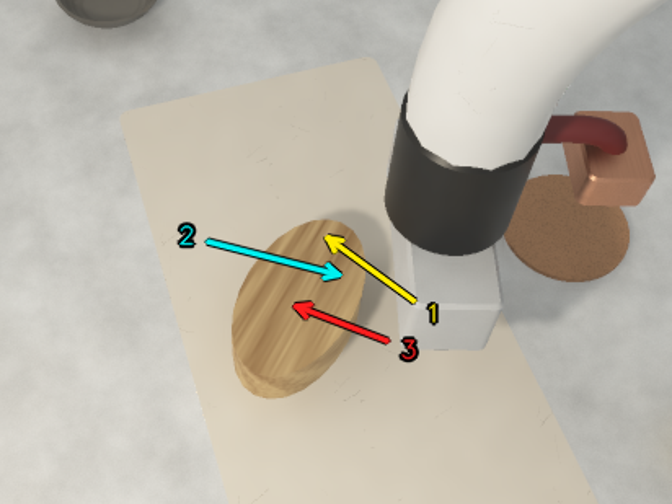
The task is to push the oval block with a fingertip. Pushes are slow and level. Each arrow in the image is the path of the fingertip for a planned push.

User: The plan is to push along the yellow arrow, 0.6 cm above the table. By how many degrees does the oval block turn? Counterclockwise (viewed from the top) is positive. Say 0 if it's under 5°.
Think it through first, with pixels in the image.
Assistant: The push goes from (413, 300) to (328, 238).
In the image, it goes mostly left.
The center of mass is at (299, 306). Projected to the push's height, it's at (298, 314).
The push's line passes above the center of mass.
Pushing left, above the center of mass, turns it counterclockwise.
Answer: 32
